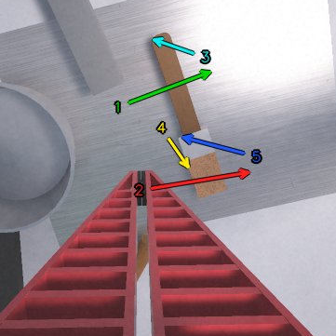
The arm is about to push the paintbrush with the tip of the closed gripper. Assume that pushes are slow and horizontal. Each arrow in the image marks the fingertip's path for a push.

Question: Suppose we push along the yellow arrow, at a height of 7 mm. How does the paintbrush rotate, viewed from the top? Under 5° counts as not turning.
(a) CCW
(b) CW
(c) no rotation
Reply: c
